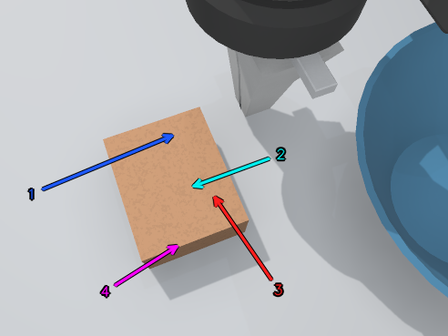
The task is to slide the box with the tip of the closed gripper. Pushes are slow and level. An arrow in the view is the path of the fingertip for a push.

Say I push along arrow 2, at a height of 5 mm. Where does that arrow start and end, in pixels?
From (268, 158) to (194, 186)

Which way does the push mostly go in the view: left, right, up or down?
left

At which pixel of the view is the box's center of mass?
(175, 186)

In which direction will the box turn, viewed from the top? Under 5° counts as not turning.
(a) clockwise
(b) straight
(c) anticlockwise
b
